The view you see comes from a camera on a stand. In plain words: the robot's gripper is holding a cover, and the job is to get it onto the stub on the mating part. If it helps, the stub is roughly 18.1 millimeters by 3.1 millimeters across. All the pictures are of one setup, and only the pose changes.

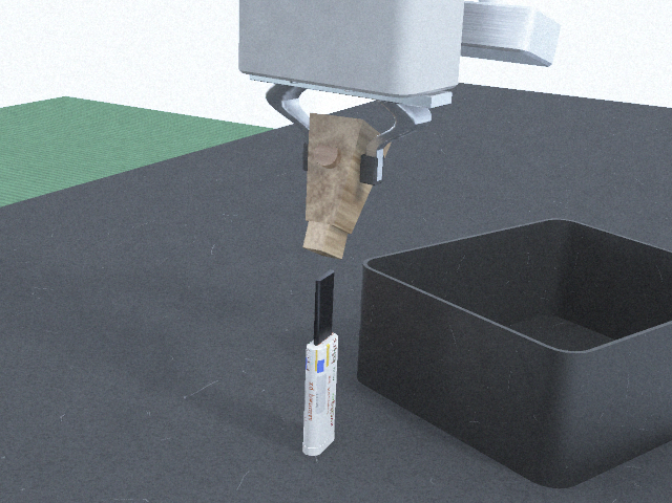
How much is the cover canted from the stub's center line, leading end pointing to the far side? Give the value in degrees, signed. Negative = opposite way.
-23
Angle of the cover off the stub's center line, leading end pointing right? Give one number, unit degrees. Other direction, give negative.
-11
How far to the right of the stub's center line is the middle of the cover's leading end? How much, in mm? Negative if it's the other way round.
-1.7
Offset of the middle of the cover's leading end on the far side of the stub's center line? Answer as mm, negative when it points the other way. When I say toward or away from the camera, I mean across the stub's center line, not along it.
-0.5
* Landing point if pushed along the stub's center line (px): (321, 274)

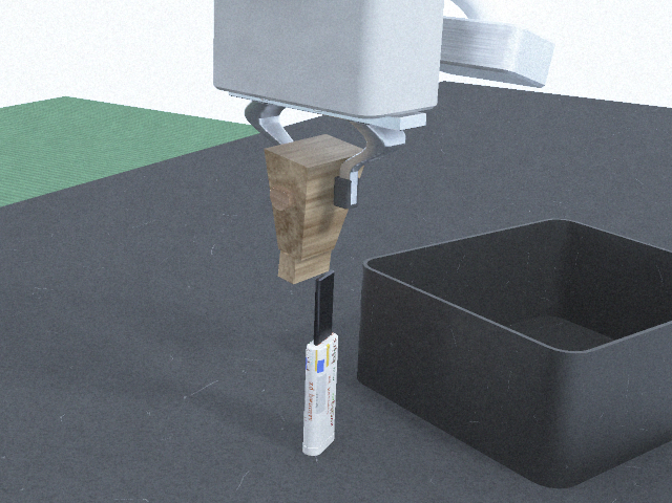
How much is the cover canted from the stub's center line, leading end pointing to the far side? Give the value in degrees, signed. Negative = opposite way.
7
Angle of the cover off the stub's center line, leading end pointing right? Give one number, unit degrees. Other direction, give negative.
-4
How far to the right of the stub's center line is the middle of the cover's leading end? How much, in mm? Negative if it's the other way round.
-11.1
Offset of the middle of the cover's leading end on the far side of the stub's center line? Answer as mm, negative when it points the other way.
-3.9
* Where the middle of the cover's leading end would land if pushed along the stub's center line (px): (303, 276)

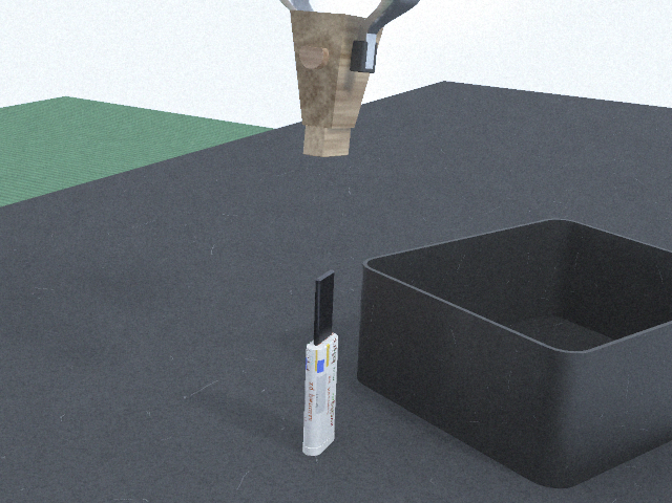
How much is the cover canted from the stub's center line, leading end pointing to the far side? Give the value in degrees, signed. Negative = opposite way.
-7
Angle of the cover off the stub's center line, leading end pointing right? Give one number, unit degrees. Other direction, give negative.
-3
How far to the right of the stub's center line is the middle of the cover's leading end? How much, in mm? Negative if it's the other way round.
-1.9
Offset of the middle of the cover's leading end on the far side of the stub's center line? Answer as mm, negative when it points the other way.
-4.3
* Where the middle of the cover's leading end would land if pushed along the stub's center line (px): (321, 276)

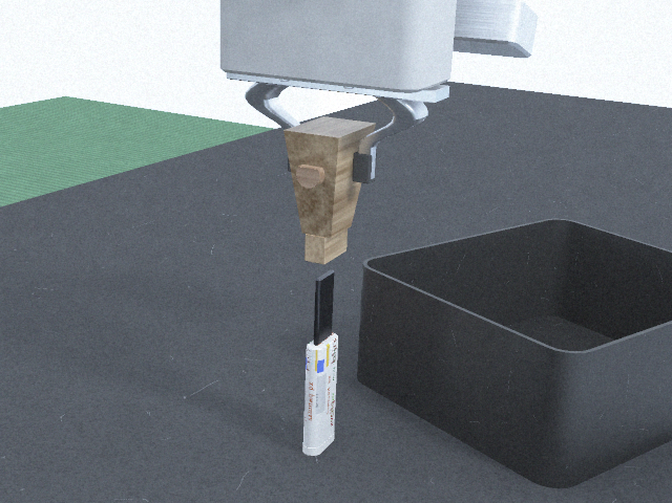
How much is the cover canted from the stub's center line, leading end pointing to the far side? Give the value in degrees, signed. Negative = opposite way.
0
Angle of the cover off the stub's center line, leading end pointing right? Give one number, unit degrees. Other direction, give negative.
0
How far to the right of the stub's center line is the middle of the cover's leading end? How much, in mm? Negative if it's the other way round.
0.0
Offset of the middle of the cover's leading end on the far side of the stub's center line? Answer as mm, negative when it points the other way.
0.0
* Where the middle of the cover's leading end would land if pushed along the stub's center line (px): (325, 274)

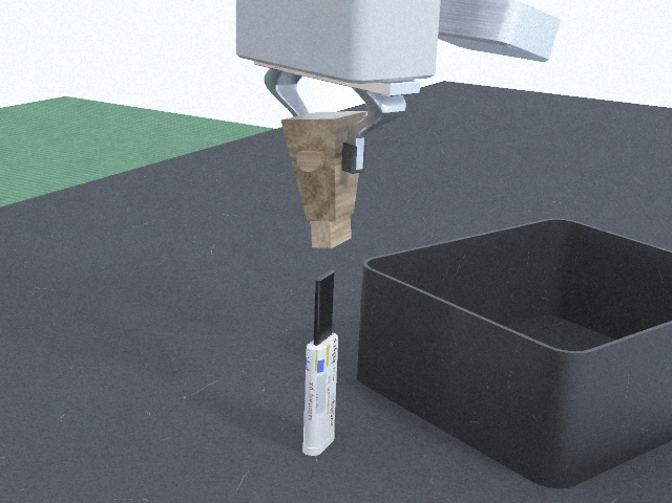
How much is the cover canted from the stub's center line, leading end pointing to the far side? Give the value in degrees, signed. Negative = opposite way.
-6
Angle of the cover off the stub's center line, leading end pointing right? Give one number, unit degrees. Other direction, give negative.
5
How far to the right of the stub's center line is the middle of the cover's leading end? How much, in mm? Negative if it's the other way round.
2.9
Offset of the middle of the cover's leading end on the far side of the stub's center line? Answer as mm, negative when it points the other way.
16.0
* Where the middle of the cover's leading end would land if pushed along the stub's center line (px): (331, 264)
